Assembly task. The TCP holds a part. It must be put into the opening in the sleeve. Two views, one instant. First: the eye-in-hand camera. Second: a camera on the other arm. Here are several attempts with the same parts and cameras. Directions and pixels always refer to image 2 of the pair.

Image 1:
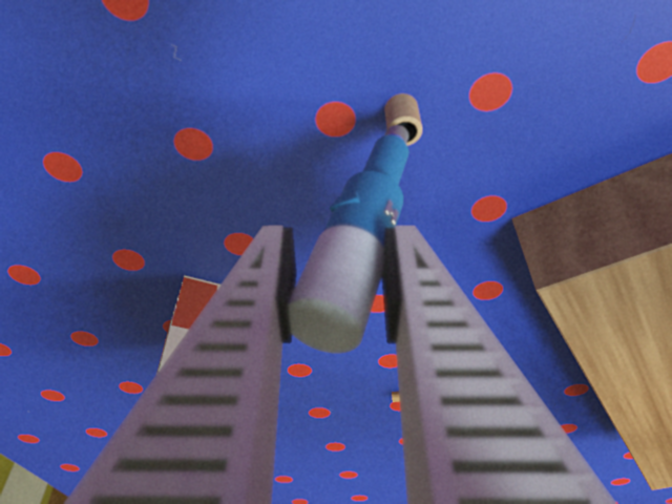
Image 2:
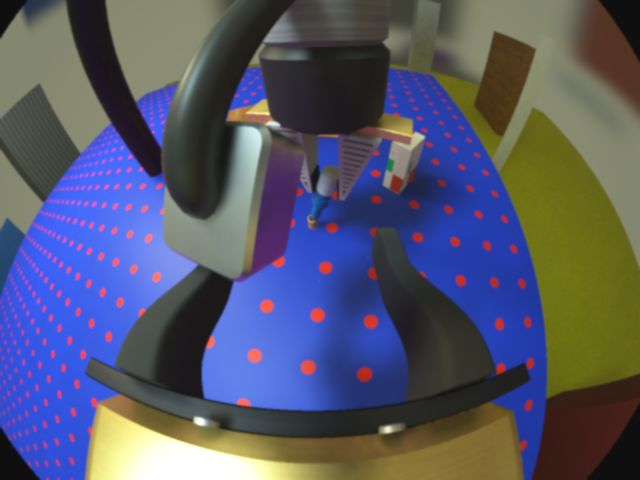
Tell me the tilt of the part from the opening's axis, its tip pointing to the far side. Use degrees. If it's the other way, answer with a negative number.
+9

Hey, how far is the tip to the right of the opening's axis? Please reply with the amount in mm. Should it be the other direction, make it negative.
+1.6

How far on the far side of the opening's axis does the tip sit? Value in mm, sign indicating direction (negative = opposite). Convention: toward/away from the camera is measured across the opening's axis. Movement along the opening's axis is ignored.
-1.8
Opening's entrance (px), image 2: [312, 218]

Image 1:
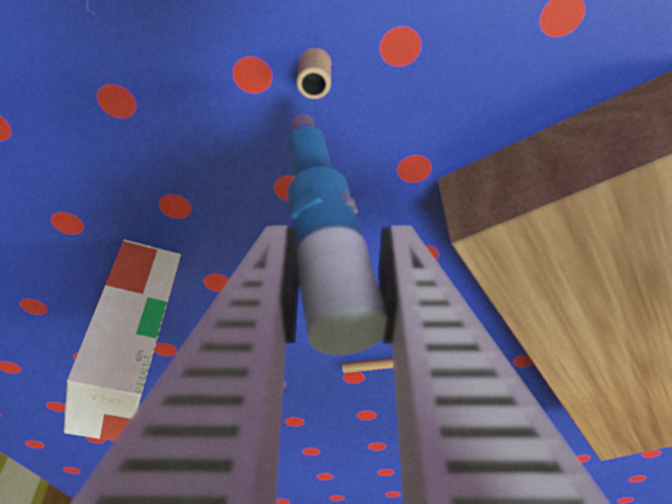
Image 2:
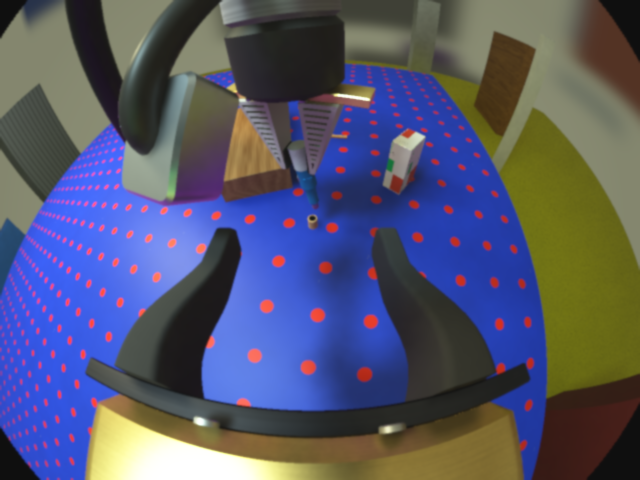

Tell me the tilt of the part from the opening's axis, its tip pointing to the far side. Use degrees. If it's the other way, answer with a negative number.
-5

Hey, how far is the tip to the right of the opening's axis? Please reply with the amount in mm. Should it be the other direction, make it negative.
+4.2

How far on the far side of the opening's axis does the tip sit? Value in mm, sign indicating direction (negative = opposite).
+2.5
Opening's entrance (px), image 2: [312, 218]

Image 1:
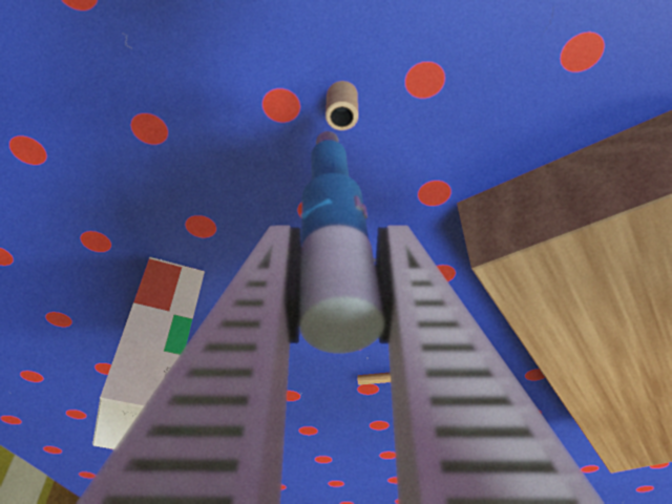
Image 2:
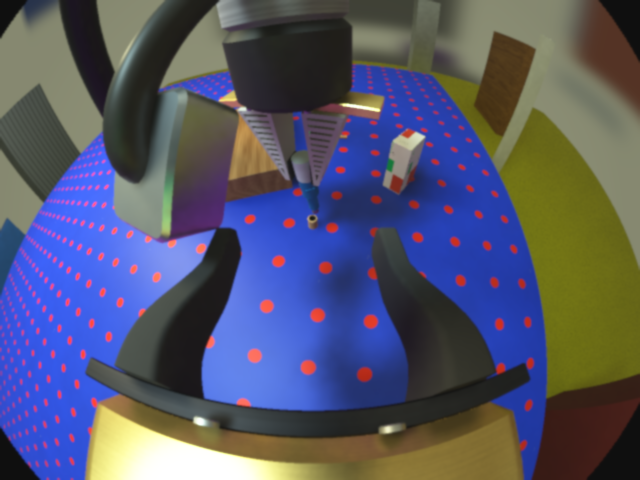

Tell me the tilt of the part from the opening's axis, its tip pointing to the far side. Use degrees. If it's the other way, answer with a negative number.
+4

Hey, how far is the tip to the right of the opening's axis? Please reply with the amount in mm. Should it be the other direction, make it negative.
+3.7

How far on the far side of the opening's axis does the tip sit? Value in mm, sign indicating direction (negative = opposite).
-1.6
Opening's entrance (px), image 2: [312, 218]

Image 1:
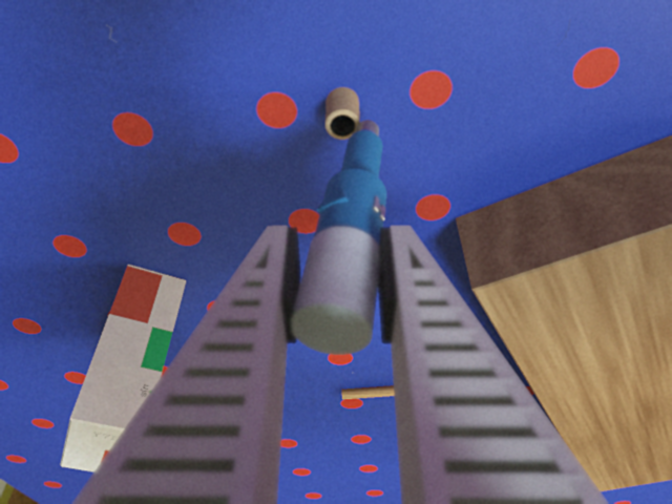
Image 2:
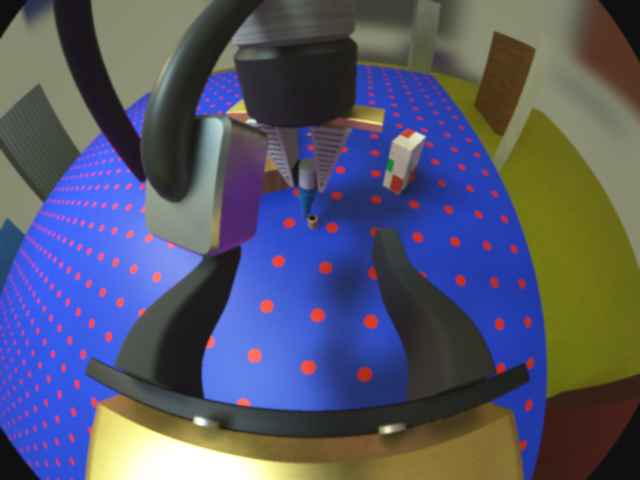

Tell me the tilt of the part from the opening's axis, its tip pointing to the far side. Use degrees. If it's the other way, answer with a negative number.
+5

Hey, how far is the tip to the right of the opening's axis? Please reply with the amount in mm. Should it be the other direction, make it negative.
-6.2

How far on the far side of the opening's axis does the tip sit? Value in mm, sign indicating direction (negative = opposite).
+2.9
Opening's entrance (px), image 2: [312, 218]
